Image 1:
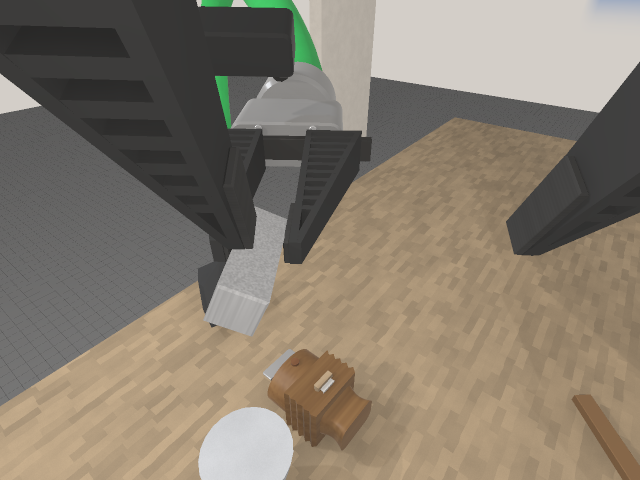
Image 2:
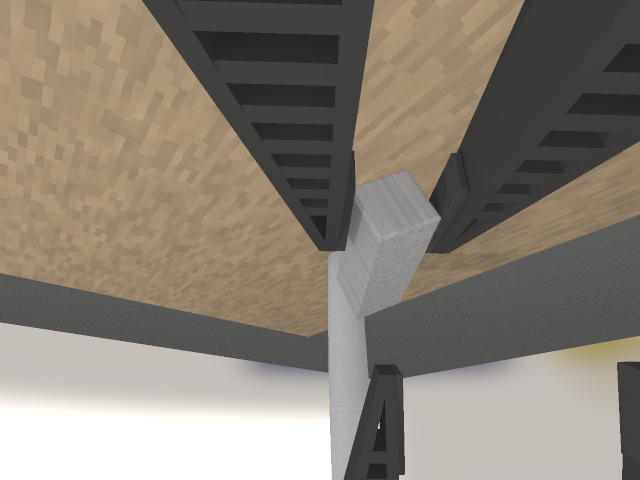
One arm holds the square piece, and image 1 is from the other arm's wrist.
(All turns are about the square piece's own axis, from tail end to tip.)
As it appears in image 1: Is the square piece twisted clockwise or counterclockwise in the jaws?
clockwise
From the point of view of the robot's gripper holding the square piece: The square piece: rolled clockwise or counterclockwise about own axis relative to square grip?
counterclockwise
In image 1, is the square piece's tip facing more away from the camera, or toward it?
toward
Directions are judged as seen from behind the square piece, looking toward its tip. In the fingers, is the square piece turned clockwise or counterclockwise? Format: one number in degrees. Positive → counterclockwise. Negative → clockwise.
24
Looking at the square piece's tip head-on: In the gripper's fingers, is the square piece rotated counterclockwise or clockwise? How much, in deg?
24° clockwise
